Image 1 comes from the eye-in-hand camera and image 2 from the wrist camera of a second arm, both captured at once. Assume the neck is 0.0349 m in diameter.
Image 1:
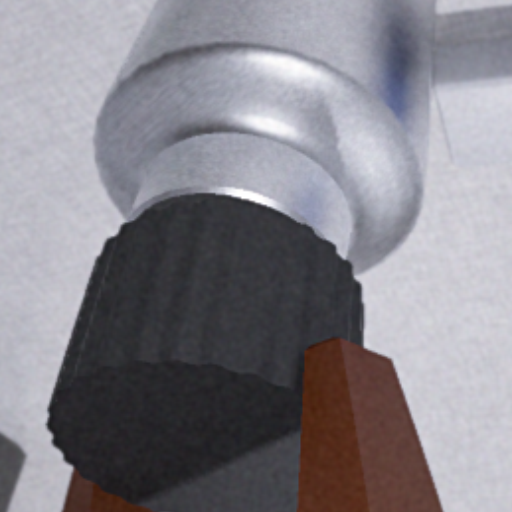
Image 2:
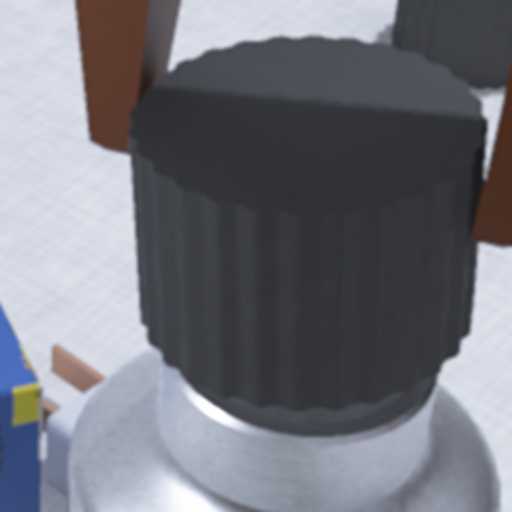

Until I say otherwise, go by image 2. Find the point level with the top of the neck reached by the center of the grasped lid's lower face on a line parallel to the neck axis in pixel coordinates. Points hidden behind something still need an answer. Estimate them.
(300, 341)
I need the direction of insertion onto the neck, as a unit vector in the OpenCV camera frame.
[-0.08, 0.80, 0.60]
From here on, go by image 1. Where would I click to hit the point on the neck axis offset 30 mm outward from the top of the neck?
(181, 439)
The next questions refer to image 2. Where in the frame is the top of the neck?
(302, 346)
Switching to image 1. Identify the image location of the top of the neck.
(229, 270)
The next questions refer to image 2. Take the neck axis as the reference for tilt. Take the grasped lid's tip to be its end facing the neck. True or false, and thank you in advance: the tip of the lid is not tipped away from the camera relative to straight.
True
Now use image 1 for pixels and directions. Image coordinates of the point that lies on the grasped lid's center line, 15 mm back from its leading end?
(212, 382)
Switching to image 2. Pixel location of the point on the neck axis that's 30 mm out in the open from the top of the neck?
(330, 147)
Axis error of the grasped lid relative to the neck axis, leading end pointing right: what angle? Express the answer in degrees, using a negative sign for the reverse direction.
6
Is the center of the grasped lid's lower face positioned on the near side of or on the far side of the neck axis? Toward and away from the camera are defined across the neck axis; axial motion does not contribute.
Far side
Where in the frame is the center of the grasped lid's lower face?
(305, 304)
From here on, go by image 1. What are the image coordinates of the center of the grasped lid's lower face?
(226, 302)
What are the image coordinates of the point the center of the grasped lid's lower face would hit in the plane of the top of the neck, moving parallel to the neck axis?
(235, 272)
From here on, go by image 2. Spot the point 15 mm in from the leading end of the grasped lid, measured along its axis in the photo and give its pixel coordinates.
(306, 203)
